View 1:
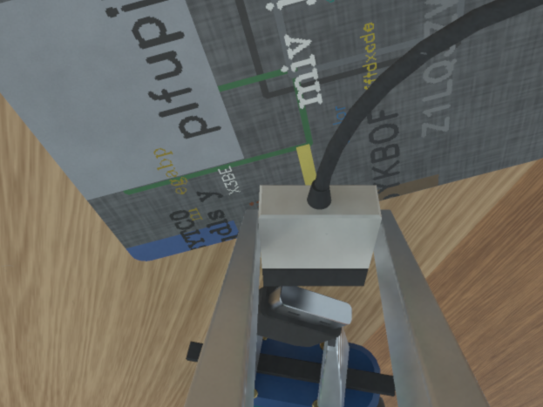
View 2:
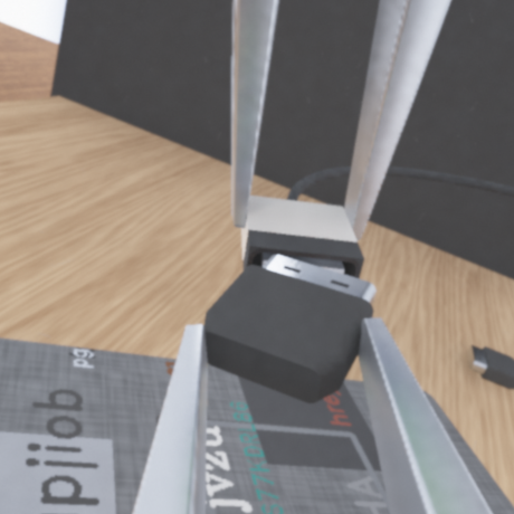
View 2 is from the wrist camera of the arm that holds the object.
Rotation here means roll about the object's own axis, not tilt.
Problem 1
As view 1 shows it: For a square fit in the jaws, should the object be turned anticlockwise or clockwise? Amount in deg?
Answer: clockwise, 3°
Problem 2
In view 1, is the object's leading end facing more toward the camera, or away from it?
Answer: toward
